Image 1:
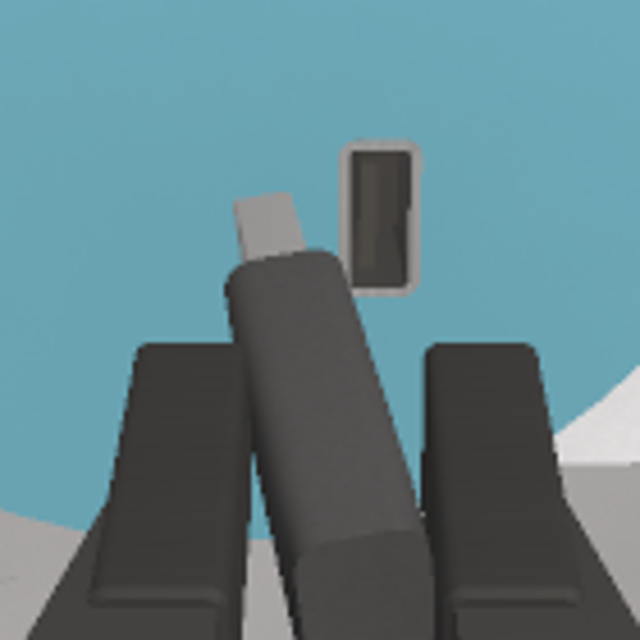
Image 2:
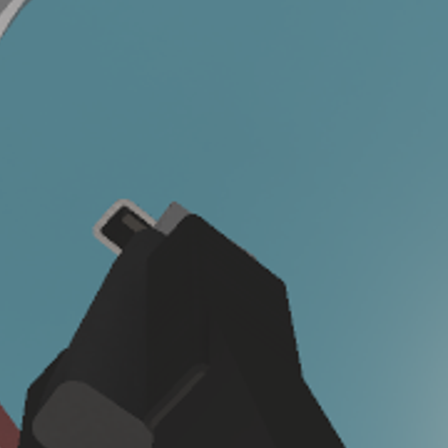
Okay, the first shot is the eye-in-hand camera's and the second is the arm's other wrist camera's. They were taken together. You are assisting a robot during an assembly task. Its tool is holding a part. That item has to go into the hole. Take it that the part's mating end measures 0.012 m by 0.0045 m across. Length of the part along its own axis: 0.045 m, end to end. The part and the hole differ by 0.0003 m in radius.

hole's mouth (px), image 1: [379, 219]
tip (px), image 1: [270, 259]
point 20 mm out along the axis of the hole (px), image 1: [398, 331]
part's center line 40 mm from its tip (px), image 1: [358, 586]
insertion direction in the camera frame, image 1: [-0.05, -0.43, 0.90]
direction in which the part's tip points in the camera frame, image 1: [-0.16, -0.51, 0.85]
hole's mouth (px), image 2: [149, 247]
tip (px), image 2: [205, 241]
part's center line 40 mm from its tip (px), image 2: [127, 423]
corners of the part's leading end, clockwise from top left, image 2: [173, 199], [257, 257], [236, 283], [153, 226]
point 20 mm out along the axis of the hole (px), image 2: [136, 320]
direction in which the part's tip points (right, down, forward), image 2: [0.21, -0.41, 0.89]
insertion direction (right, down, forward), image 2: [0.07, -0.40, 0.92]
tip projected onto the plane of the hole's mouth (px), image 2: [208, 205]
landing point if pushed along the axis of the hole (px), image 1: [266, 201]

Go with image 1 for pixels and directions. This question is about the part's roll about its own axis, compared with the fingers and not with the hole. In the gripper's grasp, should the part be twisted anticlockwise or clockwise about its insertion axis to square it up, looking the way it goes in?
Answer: Clockwise

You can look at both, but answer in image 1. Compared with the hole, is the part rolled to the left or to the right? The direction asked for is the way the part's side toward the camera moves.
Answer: left

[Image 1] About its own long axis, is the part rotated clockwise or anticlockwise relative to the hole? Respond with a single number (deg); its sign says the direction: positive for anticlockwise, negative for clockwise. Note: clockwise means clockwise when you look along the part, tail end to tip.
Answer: 6.9

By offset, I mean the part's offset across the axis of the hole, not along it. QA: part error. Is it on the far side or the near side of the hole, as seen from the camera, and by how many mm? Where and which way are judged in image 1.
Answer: Near side, 3 mm

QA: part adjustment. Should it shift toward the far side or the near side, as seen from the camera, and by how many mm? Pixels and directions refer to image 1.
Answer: Far side, 3 mm

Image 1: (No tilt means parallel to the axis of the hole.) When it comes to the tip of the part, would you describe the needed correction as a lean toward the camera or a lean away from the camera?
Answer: Away

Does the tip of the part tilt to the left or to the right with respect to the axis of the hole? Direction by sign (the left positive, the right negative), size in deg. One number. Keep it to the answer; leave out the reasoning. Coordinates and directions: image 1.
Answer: 5.9

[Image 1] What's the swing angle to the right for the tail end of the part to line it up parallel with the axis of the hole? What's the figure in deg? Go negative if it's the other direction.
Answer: -5.9
